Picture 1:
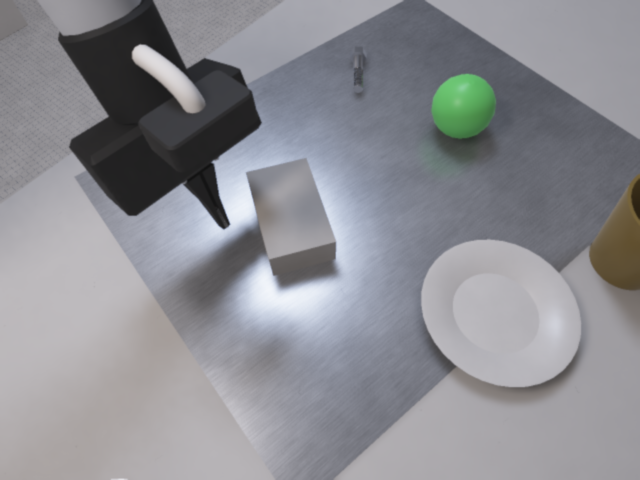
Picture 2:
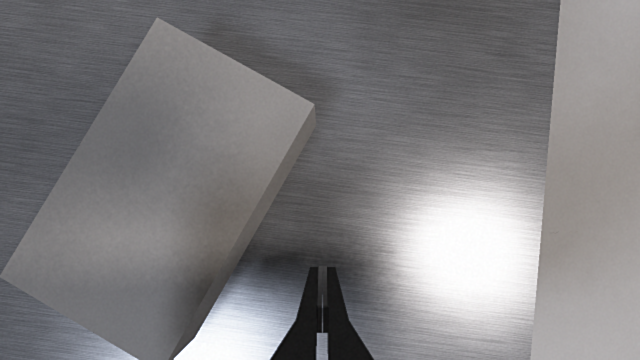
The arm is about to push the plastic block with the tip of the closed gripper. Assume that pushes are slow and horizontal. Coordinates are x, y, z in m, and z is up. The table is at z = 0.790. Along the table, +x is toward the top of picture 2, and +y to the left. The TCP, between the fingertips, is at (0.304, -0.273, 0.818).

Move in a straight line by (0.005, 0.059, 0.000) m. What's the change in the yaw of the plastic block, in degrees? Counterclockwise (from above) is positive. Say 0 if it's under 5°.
-23

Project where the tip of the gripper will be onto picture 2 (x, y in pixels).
(159, 262)

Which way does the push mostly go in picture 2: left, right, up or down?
left
